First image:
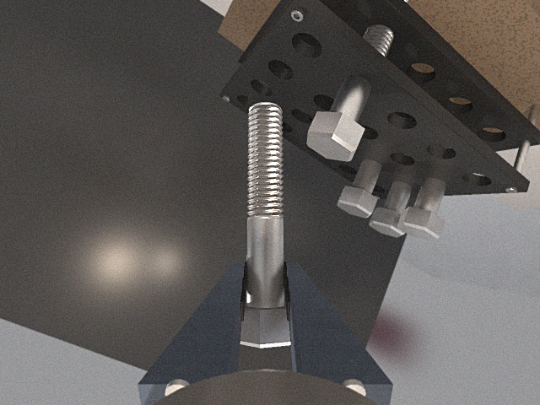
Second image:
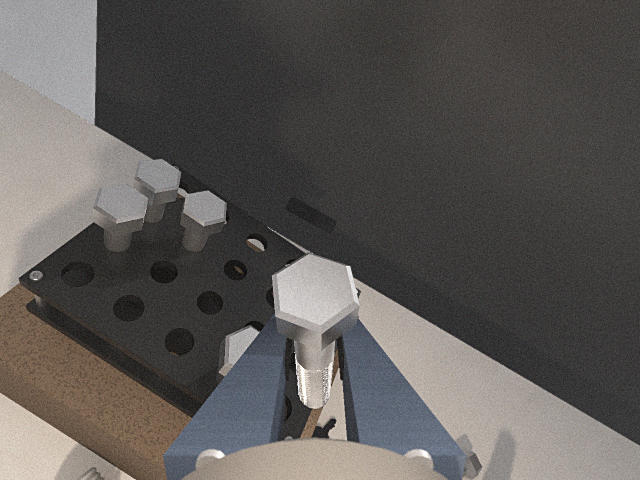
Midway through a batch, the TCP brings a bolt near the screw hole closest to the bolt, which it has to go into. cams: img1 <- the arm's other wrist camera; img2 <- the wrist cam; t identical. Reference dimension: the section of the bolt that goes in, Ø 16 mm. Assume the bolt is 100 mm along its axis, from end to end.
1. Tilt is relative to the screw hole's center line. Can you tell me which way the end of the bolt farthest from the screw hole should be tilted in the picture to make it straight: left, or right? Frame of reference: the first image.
Left
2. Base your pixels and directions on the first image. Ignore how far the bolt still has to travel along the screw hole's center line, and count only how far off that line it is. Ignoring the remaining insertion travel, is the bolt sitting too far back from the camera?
No.
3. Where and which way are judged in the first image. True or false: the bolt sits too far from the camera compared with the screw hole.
False
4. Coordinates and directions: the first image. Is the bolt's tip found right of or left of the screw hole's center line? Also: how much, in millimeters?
left, 4 mm
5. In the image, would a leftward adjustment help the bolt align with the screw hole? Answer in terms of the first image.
No
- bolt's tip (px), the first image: (265, 109)
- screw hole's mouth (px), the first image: (306, 45)
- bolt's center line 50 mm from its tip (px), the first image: (265, 216)
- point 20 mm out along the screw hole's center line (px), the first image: (290, 78)
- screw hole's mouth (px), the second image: (279, 407)
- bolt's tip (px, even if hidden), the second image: (314, 392)
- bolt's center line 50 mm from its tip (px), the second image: (314, 353)
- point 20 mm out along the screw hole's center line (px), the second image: (292, 398)
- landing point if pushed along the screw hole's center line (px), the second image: (284, 412)
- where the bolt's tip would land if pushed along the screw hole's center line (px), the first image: (300, 40)
